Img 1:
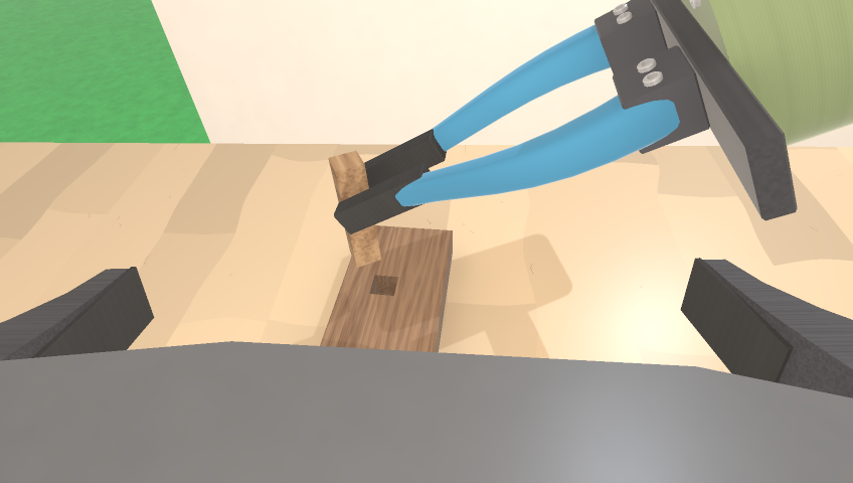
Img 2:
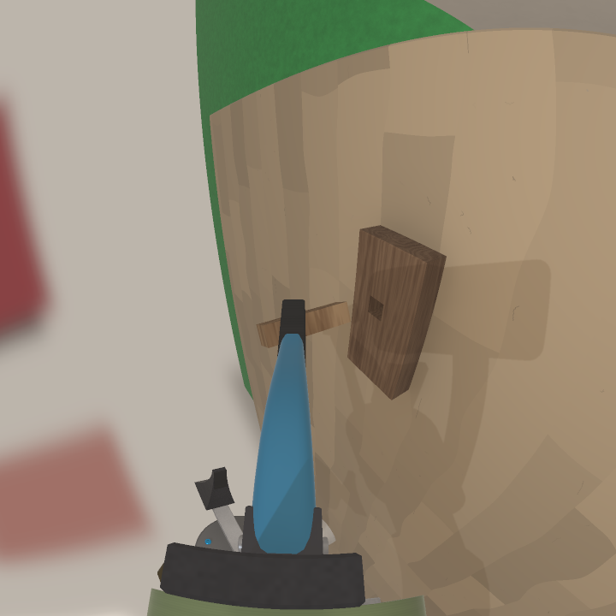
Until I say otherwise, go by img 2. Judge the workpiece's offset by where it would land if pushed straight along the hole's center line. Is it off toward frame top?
Yes
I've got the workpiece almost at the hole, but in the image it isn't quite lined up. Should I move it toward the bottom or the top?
bottom
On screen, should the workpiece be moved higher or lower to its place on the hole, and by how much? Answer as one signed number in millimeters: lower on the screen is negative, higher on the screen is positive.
-4.9 mm
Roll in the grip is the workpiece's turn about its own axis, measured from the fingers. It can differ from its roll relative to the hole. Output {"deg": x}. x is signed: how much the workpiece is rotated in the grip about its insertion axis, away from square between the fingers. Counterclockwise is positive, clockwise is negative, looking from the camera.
{"deg": 31}
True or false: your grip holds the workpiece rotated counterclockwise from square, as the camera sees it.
True
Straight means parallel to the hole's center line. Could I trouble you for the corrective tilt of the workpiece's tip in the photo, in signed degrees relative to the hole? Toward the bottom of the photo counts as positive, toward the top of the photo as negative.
-3°
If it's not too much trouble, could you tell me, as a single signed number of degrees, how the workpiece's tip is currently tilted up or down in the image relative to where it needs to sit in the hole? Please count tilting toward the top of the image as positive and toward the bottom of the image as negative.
-3°
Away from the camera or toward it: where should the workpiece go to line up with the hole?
Toward it
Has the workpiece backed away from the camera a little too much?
Yes
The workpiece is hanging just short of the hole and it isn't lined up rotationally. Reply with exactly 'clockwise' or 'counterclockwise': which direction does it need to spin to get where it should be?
clockwise
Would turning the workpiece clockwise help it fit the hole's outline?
Yes.
